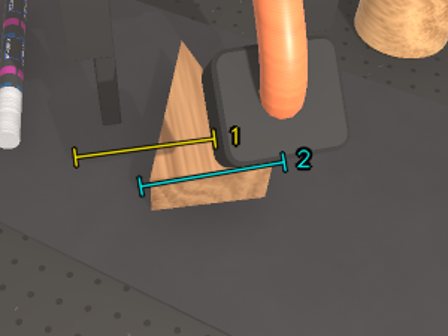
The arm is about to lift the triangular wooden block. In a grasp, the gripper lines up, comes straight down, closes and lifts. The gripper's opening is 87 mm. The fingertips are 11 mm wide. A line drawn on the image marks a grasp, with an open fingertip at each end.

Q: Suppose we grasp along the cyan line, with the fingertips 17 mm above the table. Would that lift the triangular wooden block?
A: Yes
